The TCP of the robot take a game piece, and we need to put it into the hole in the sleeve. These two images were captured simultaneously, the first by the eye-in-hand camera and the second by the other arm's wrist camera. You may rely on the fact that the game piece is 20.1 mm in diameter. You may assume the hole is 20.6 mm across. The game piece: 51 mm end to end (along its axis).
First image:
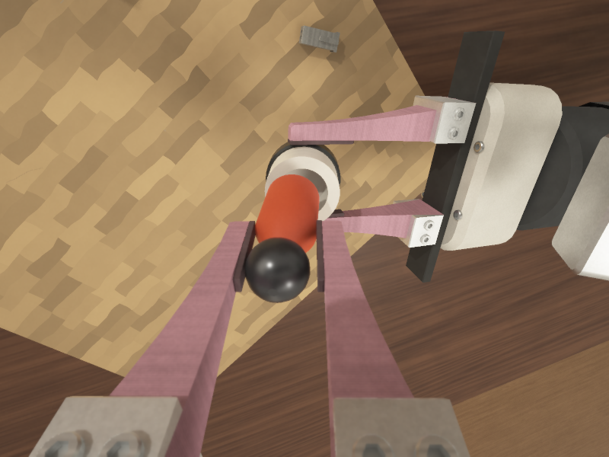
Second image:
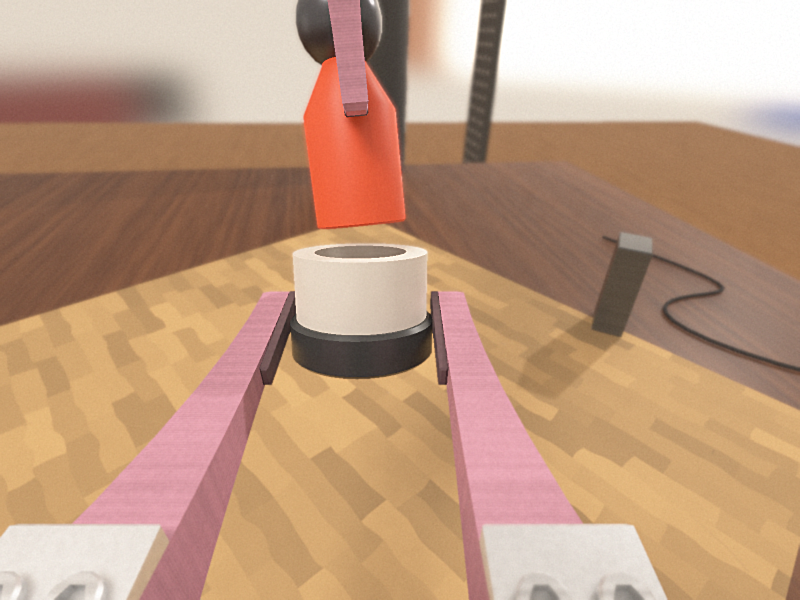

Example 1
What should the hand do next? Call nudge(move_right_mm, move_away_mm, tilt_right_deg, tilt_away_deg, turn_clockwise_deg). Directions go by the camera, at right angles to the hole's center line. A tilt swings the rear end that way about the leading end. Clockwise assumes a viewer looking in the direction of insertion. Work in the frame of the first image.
nudge(3.3, 0.0, 3, -6, 0)
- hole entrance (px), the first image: [302, 193]
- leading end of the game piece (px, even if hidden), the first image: [293, 198]
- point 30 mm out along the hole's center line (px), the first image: [299, 228]
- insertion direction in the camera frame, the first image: [0.02, -0.47, 0.88]
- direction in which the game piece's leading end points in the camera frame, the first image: [0.07, -0.55, 0.83]
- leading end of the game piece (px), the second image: [362, 225]
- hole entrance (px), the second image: [360, 251]
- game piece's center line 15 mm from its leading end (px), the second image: [354, 157]
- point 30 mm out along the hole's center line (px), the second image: [357, 107]
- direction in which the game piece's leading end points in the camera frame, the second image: [0.10, 0.97, 0.20]
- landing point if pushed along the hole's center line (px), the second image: [362, 249]
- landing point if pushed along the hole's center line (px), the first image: [293, 192]
